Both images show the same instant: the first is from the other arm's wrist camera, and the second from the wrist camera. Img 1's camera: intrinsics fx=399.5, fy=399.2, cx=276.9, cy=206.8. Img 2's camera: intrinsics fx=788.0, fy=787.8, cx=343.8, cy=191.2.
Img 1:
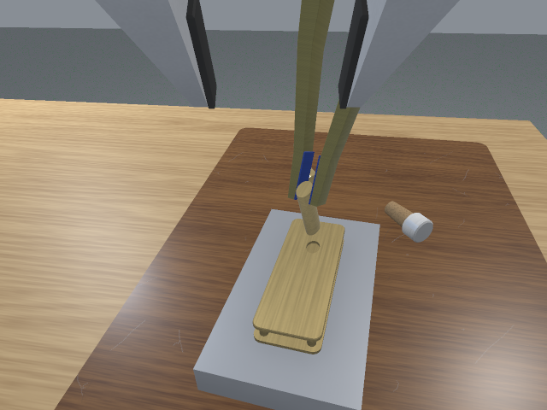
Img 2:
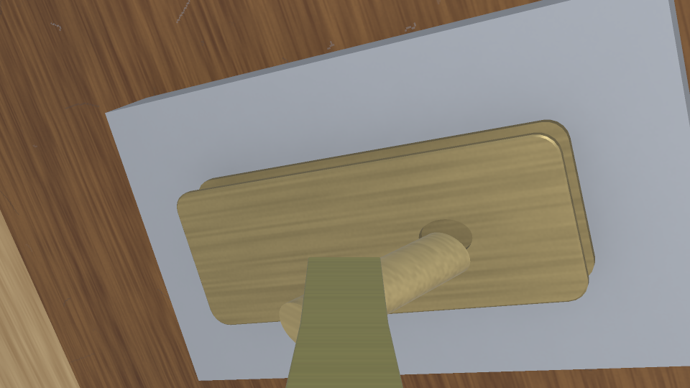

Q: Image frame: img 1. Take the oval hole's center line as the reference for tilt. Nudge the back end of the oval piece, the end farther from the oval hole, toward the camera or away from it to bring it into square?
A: Away from it
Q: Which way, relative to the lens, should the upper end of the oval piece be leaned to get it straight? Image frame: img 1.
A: Away from the lens
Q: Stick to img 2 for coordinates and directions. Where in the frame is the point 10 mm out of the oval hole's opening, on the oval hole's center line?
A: (431, 255)
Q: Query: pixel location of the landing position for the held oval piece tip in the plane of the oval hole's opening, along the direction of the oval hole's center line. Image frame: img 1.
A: (312, 242)
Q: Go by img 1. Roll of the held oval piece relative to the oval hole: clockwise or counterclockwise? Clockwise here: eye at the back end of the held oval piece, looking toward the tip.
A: Clockwise
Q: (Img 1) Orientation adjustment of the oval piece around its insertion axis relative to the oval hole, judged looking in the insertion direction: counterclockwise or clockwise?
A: counterclockwise
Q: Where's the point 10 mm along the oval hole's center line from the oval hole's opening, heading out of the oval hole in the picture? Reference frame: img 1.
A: (313, 234)
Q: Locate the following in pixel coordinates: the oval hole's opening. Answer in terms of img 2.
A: (445, 237)
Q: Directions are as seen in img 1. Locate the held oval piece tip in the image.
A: (313, 227)
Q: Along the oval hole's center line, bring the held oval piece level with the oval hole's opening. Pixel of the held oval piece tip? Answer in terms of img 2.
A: (462, 230)
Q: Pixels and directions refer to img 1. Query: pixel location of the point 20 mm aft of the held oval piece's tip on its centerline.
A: (308, 209)
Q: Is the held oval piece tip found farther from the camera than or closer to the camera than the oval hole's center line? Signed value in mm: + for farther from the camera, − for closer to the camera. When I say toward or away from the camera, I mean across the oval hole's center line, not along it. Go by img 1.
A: 4
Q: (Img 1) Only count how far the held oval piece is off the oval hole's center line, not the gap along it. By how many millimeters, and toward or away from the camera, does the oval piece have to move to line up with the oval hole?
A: 4 mm toward the camera.
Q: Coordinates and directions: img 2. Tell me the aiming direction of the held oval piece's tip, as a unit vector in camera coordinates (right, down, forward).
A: [0.70, -0.27, 0.66]
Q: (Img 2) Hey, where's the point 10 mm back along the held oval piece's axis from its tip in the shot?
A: (414, 269)
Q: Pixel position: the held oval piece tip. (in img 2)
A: (445, 252)
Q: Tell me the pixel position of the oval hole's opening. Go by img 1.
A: (313, 246)
